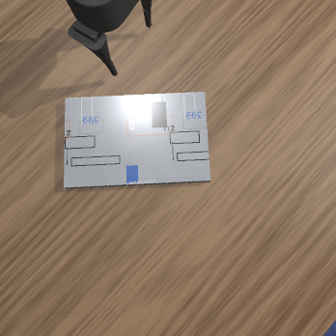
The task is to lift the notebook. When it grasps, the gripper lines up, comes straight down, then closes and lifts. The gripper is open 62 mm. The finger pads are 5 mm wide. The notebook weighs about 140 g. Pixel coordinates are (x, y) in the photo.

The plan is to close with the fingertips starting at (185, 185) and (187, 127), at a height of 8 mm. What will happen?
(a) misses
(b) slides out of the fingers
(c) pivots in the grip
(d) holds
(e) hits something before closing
e
